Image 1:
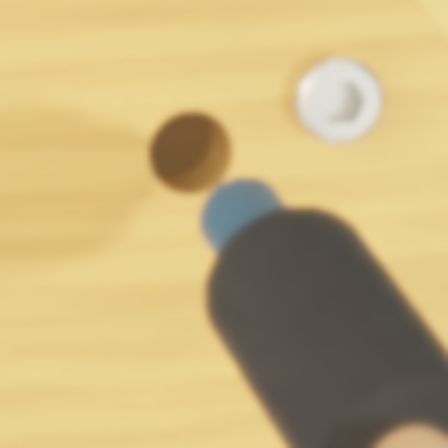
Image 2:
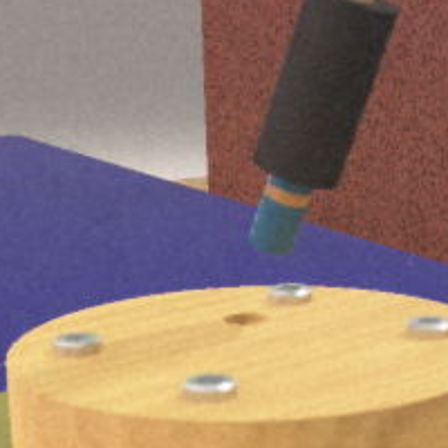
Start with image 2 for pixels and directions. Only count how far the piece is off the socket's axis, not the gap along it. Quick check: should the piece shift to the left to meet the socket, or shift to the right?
It should shift to the left.

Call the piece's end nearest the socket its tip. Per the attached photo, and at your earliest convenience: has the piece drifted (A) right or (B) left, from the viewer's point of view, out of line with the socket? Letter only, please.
A

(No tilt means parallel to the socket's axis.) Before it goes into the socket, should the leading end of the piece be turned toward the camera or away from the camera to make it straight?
toward

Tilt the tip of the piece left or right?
Right

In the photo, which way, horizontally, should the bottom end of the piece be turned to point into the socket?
Right

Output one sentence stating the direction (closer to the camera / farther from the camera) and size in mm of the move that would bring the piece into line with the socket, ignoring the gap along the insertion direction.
Move it 1.0 mm farther from the camera.
